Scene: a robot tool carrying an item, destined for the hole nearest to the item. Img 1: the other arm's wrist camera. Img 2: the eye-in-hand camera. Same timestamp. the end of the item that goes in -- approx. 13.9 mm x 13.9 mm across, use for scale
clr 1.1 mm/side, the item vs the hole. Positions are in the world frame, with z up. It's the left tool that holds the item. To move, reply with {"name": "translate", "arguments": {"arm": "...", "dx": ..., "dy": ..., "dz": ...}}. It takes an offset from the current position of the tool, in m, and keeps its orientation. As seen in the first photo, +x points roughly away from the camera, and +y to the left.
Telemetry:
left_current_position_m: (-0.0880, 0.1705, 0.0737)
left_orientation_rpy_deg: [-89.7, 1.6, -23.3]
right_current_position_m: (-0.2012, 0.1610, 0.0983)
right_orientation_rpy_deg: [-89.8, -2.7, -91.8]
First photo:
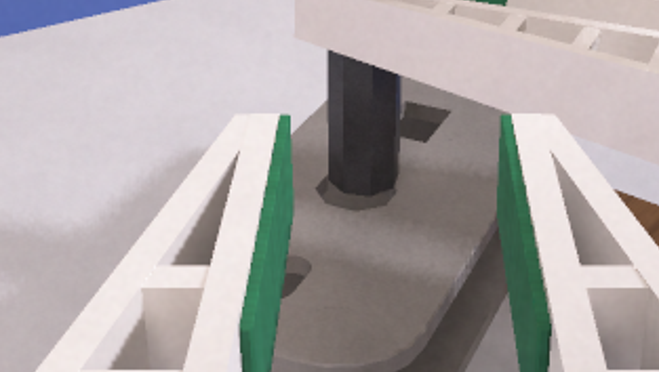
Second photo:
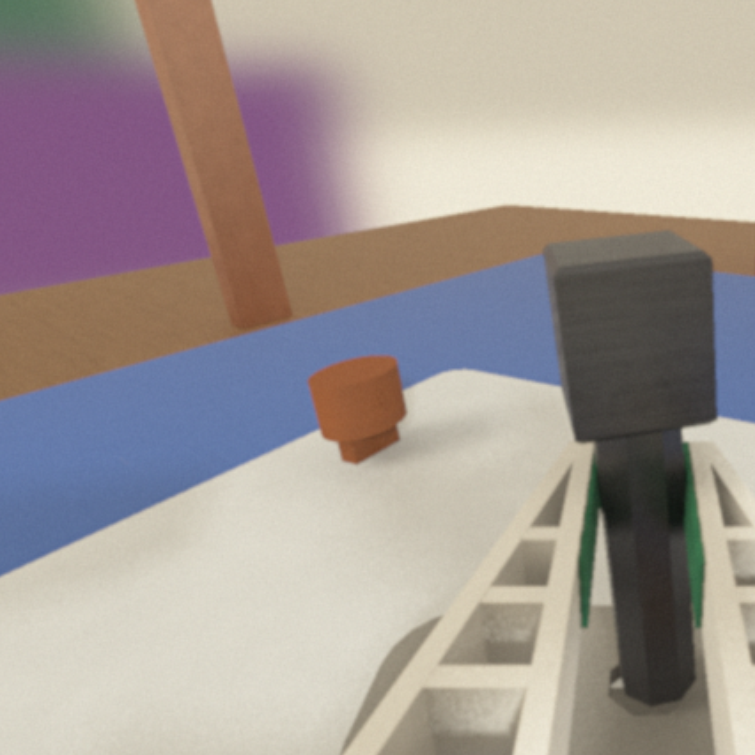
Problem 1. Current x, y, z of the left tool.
(-0.0880, 0.1705, 0.0737)

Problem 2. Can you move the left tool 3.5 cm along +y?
{"name": "translate", "arguments": {"arm": "left", "dx": 0.0000, "dy": 0.0350, "dz": 0.0000}}
